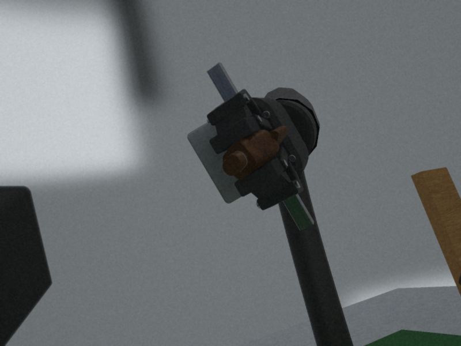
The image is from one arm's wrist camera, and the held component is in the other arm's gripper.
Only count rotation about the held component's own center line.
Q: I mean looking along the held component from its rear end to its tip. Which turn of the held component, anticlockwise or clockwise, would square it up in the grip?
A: Anticlockwise
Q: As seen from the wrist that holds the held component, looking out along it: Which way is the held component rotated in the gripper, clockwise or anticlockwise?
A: Clockwise
